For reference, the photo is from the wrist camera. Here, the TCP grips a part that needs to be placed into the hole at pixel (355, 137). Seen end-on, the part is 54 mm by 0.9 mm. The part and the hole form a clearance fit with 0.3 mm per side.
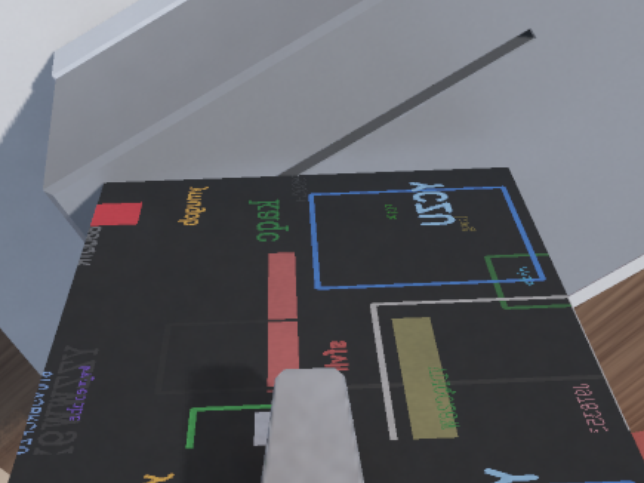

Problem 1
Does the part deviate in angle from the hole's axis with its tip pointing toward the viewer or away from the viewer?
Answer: away
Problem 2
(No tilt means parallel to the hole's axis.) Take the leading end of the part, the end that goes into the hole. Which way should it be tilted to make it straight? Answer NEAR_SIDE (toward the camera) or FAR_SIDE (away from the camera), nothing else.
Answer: NEAR_SIDE
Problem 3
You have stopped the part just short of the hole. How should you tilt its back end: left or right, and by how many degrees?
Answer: Right, 3°
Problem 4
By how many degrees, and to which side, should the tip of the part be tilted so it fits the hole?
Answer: 3° to the left
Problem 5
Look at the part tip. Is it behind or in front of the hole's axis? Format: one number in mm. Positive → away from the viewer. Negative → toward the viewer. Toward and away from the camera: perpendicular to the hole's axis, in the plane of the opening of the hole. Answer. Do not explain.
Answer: 2.4
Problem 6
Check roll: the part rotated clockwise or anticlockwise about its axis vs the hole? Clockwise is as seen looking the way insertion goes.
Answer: clockwise
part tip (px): (306, 177)
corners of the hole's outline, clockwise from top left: (186, 229), (524, 33), (529, 41), (192, 237)
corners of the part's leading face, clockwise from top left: (114, 181), (497, 166), (497, 173), (115, 188)
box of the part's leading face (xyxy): [114, 166, 497, 188]
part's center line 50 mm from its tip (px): (318, 364)
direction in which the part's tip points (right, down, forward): [-0.02, -0.26, 0.97]
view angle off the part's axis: 21°
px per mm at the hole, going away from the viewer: 6.5
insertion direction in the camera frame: [-0.12, -0.38, 0.92]
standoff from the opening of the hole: 2.6 mm
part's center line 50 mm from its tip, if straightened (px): (366, 419)
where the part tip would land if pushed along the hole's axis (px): (304, 168)
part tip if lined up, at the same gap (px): (358, 146)
